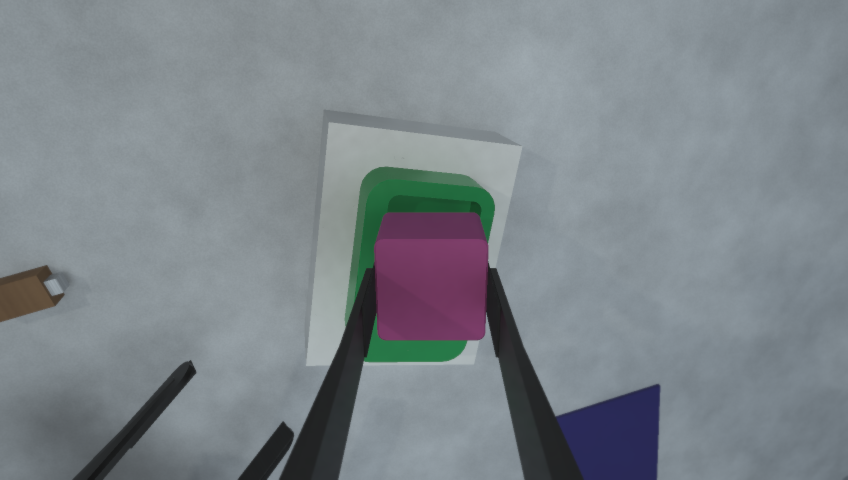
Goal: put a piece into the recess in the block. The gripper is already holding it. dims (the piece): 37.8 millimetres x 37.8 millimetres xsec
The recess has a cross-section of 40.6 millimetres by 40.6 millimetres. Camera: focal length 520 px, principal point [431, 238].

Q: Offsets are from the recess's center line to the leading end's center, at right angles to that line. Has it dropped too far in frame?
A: No
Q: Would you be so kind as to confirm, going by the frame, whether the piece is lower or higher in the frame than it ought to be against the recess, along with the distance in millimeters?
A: Higher, 1.0 mm
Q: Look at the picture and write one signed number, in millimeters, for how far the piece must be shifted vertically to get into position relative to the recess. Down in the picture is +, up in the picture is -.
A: +1.0 mm
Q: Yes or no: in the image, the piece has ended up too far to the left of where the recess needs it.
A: Yes
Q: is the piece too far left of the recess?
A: yes
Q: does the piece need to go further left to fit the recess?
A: no
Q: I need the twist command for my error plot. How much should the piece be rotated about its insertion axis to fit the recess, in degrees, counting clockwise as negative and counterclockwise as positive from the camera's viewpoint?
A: -9.1°
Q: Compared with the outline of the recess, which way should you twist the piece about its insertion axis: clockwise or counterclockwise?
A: Twist it clockwise.
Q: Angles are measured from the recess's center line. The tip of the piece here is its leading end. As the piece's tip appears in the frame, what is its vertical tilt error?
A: Tip tilted down
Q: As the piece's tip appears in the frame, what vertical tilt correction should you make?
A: Tip tilted up
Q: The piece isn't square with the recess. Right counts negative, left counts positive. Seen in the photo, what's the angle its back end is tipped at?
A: 14.1°
